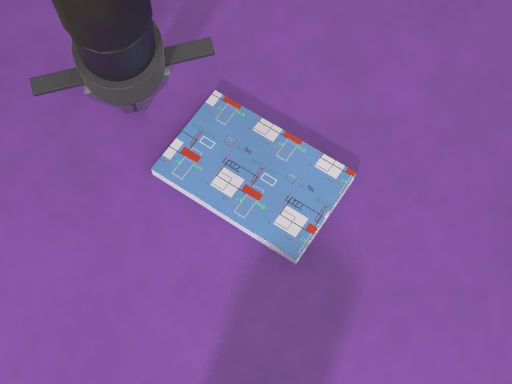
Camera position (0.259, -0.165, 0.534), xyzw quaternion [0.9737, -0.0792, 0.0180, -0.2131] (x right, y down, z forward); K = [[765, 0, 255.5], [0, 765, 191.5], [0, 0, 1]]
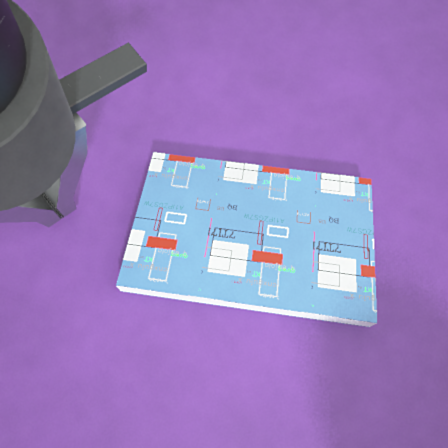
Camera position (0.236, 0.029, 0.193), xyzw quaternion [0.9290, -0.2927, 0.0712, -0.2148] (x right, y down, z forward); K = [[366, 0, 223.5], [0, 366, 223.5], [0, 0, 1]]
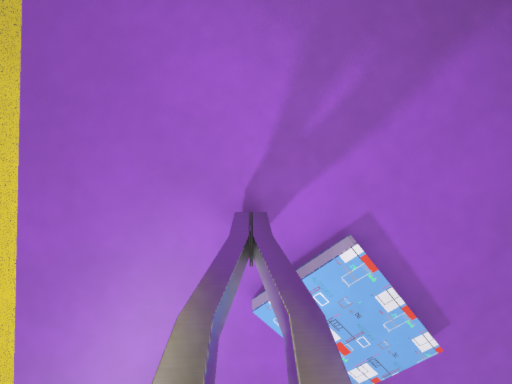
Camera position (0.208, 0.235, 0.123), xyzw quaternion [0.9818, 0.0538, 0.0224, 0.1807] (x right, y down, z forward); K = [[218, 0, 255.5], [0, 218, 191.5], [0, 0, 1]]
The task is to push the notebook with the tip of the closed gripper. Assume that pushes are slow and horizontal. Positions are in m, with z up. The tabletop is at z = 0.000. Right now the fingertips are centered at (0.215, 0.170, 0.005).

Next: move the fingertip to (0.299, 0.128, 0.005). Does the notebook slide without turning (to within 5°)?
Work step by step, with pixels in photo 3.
The push goes from (250, 223) to (363, 286).
In photo 3, it goes mostly right.
The center of mass is at (350, 325).
The push's line passes above the center of mass.
Pushing right, above the center of mass, turns it clockwise.
Answer: No.
